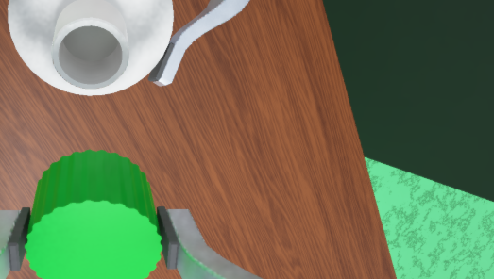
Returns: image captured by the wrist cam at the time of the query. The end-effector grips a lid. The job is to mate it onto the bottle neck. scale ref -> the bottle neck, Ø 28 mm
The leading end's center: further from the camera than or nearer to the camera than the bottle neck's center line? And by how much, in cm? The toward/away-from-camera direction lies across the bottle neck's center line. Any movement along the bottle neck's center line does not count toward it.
2.0 cm further

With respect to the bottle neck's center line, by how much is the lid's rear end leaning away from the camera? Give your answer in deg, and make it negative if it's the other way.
-9

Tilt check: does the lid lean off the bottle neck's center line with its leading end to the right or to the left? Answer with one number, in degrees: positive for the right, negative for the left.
0

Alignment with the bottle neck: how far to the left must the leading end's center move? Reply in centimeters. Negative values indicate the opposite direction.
0.2

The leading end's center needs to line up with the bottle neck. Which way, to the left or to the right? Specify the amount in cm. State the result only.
0.2 cm left

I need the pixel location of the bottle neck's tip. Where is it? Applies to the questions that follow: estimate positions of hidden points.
[90, 56]

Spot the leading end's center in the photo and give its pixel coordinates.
[93, 197]

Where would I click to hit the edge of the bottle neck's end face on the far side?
[90, 88]

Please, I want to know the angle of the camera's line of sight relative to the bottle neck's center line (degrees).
28

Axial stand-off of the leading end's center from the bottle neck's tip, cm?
4.9 cm

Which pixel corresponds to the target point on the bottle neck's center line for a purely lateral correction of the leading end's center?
[88, 148]

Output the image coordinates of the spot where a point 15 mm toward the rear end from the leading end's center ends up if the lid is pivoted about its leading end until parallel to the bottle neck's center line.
[93, 241]
